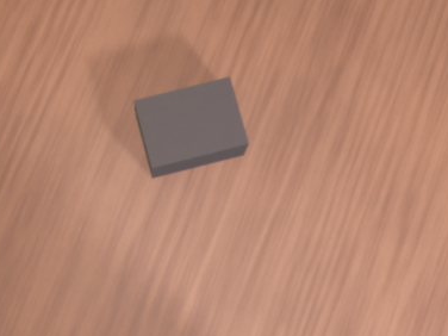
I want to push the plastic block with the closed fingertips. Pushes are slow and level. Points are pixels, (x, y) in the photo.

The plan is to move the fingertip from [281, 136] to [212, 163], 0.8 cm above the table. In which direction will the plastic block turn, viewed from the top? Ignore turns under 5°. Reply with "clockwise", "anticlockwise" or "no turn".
clockwise
